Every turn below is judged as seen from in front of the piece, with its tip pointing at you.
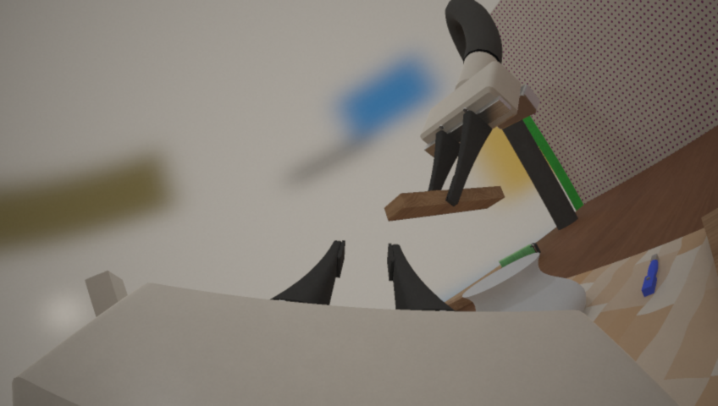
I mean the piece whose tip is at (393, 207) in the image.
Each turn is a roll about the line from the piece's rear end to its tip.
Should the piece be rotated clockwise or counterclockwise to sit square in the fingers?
Clockwise
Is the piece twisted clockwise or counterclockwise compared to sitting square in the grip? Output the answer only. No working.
Counterclockwise
